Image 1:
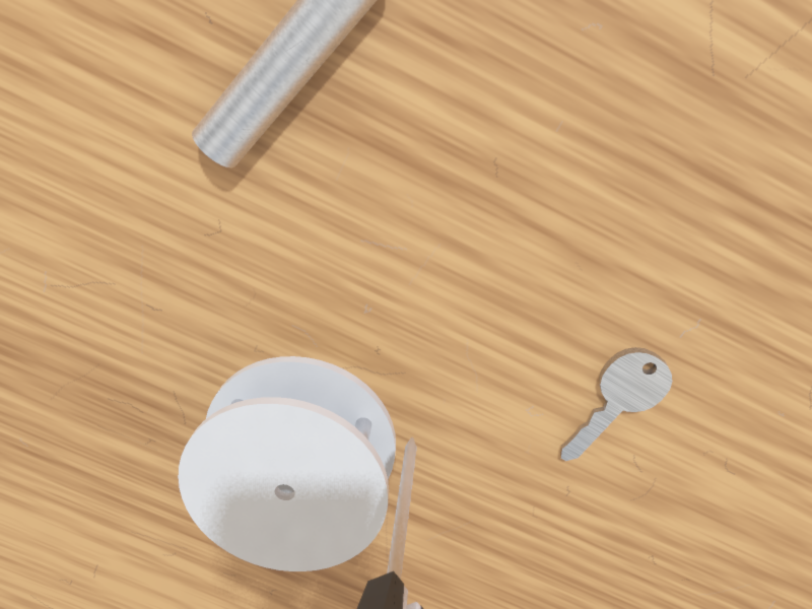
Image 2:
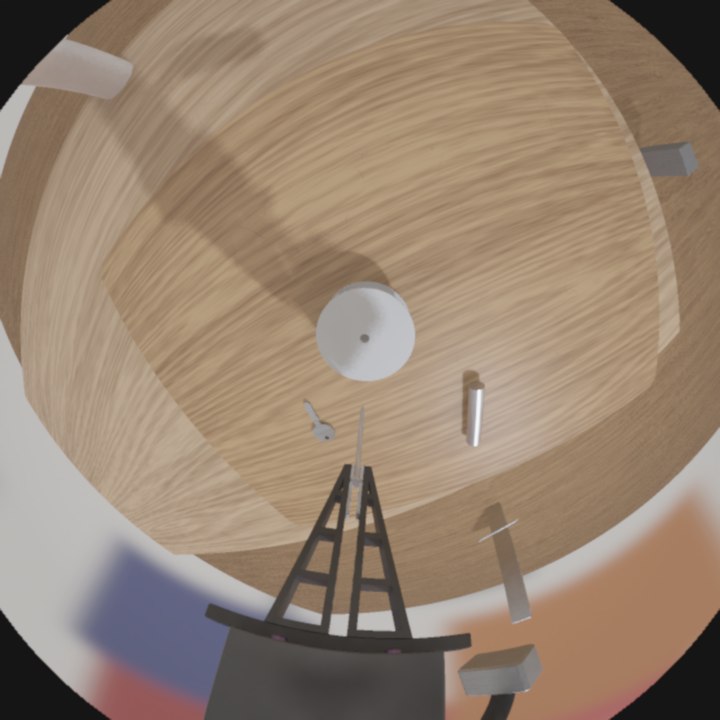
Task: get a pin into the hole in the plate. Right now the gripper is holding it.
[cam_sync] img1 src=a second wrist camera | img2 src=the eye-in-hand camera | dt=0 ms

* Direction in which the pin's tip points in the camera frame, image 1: [0.09, -0.42, 0.90]
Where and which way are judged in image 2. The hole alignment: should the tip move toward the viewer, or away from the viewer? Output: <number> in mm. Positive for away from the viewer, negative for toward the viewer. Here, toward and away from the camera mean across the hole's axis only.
-44.4
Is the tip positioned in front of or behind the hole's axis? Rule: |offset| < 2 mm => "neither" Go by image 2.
Behind
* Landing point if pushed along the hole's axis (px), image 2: (363, 400)
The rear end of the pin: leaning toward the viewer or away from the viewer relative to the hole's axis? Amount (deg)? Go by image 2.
0°
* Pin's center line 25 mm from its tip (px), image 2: (360, 430)
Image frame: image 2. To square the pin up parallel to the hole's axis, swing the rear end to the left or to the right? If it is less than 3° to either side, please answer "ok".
ok
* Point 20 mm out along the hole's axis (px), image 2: (362, 352)
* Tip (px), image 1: (412, 437)
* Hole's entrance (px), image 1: (284, 492)
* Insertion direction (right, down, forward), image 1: [0.08, -0.43, 0.90]
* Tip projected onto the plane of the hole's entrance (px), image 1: (414, 422)
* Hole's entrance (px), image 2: (364, 338)
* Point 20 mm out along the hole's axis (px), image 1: (266, 544)
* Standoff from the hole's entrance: 6.4 mm
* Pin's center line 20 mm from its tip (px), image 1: (405, 488)
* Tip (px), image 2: (362, 406)
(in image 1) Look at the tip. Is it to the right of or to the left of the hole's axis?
Right
